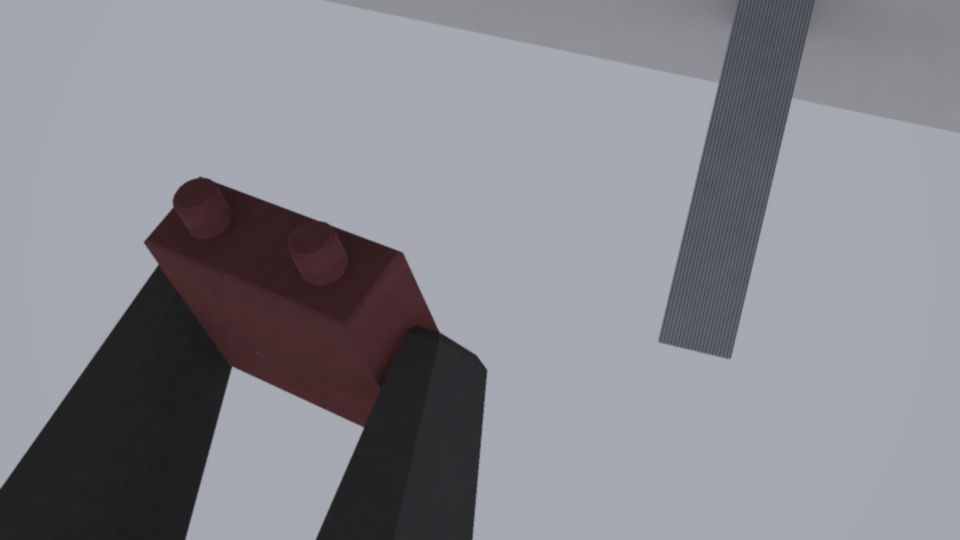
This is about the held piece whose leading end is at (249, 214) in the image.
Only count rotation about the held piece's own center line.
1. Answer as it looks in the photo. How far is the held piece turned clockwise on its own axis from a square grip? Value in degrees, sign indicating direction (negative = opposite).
+6
